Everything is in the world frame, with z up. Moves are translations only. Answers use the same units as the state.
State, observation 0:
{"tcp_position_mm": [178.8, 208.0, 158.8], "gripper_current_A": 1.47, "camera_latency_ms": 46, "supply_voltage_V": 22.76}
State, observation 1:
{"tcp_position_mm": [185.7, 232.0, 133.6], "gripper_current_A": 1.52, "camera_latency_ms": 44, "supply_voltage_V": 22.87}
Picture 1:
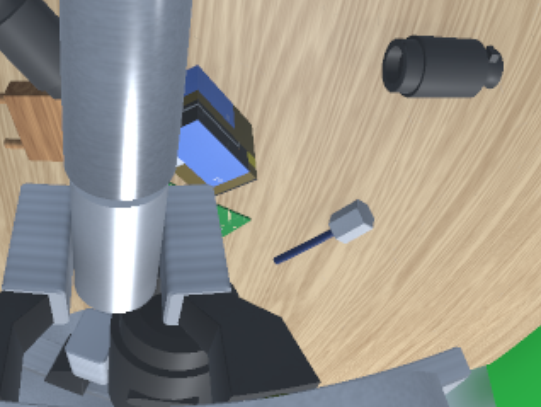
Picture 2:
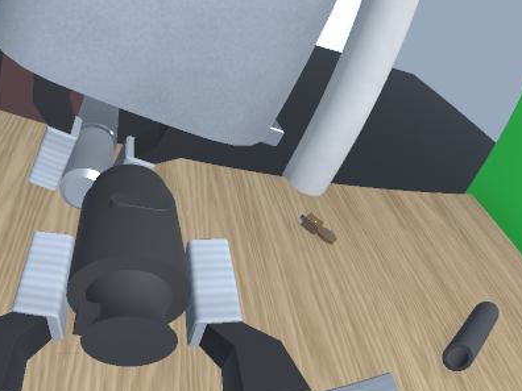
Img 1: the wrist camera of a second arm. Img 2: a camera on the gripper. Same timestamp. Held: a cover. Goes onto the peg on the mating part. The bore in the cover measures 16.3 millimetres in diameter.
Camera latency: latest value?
44 ms
